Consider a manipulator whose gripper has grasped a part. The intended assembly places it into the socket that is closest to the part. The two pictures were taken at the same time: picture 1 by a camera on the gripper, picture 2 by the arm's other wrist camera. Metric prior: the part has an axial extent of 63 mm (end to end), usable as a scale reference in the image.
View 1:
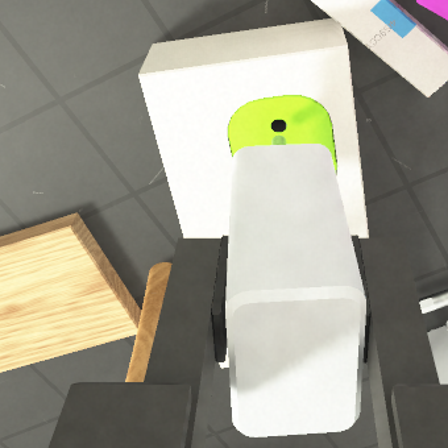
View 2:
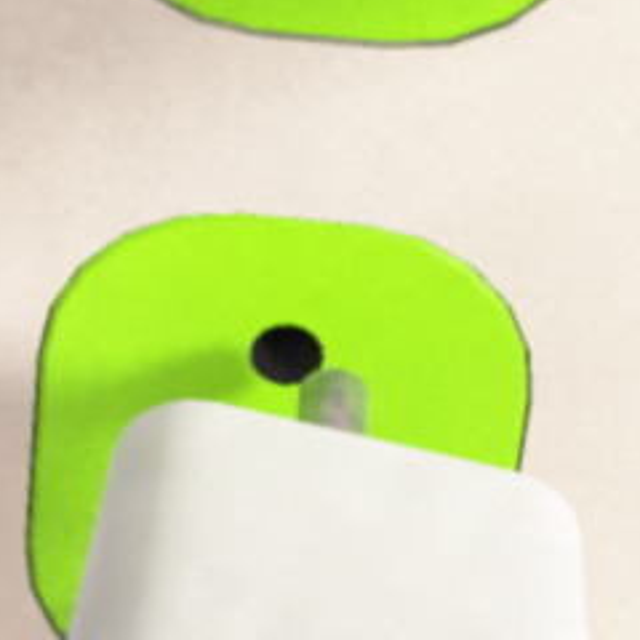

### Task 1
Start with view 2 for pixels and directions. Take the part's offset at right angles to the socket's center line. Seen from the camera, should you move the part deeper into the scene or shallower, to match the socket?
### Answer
Deeper
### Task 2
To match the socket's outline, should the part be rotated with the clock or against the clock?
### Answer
against
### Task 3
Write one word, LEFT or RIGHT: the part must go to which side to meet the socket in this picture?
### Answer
LEFT
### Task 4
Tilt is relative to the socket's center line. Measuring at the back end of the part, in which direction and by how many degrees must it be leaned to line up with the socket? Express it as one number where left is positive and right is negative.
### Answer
-2°
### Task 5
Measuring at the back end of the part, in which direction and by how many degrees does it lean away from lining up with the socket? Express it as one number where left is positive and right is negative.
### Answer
+2°
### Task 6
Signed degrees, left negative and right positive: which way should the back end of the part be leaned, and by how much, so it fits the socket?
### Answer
+2°
